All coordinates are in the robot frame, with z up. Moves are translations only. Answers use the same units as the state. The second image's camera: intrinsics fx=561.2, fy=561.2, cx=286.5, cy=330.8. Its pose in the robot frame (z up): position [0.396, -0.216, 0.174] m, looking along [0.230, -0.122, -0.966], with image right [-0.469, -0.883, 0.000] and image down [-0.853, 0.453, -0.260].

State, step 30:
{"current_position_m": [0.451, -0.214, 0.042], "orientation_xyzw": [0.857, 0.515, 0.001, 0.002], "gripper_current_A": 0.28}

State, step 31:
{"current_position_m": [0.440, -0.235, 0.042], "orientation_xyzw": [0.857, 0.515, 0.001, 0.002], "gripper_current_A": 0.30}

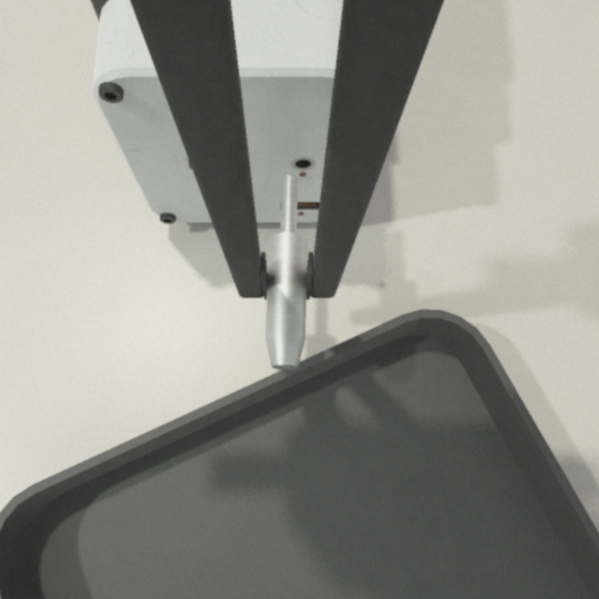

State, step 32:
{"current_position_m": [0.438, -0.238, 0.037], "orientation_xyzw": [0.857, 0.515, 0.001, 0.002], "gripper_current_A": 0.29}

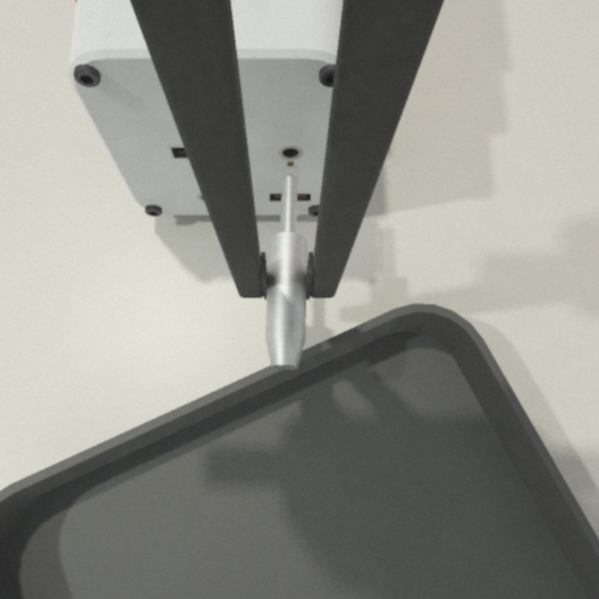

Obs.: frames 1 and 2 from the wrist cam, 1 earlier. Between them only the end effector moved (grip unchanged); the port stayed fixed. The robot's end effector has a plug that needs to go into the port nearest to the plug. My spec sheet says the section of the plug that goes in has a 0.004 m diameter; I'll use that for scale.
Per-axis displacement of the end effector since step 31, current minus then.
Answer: [-0.002, -0.003, -0.005]
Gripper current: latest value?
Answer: 0.29 A
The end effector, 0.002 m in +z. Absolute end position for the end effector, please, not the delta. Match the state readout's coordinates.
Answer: [0.438, -0.238, 0.039]
